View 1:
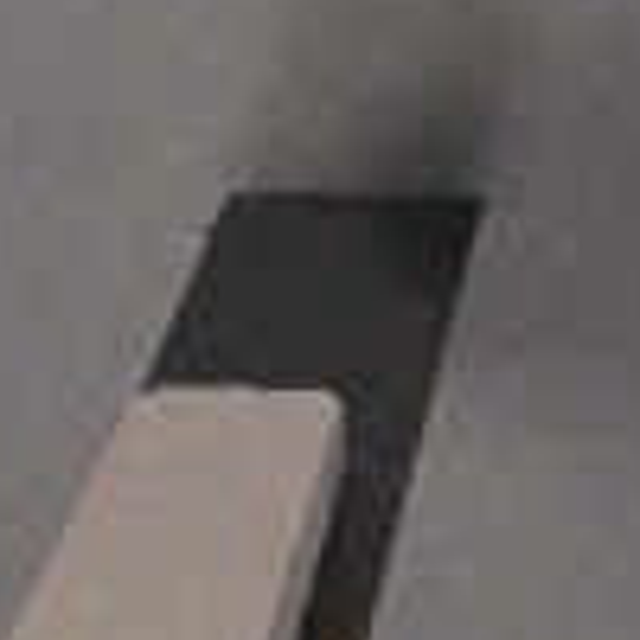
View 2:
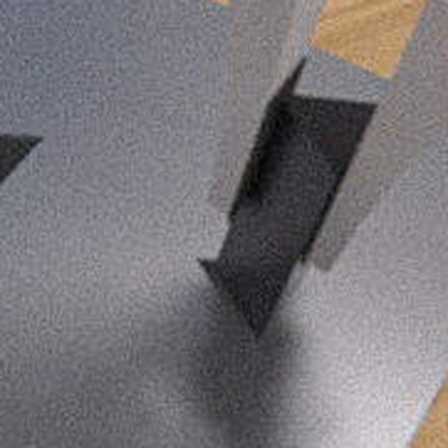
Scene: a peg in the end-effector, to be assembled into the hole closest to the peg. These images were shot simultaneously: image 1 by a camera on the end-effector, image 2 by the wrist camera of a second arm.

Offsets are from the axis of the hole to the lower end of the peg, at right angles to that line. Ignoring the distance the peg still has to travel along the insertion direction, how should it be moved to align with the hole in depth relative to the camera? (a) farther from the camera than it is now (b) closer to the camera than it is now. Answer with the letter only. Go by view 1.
a

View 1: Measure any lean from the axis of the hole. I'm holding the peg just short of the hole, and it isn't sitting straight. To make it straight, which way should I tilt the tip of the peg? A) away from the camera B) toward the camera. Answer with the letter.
B
